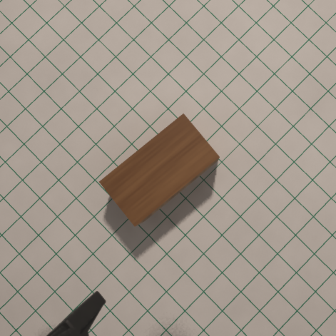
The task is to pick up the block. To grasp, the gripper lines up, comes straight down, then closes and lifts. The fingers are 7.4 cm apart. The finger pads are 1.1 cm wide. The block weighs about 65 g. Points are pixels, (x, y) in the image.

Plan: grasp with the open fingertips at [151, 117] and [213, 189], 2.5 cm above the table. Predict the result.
It's held firmly, and lifts cleanly.
